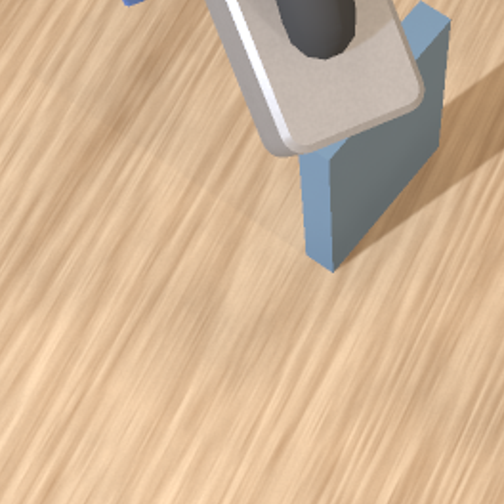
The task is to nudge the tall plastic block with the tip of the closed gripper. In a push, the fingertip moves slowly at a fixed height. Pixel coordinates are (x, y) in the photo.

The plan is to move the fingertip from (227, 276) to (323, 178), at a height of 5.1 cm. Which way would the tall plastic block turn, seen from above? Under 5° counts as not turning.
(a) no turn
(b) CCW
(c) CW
a
